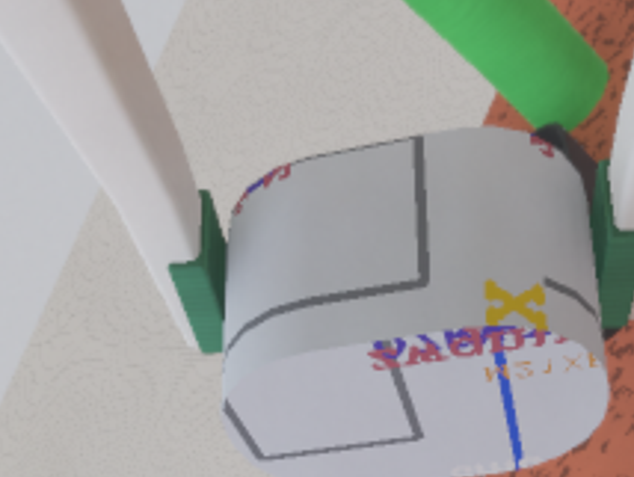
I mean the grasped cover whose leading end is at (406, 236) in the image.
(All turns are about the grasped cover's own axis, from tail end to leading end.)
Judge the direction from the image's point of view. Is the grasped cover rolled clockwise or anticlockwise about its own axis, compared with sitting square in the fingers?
Anticlockwise
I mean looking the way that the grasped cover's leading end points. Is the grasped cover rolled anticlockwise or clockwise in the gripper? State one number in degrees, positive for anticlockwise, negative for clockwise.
8
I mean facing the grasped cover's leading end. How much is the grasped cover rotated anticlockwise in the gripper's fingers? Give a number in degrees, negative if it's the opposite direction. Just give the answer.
-8
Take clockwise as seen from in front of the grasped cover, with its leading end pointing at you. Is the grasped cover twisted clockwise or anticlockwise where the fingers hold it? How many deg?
Clockwise, 8°
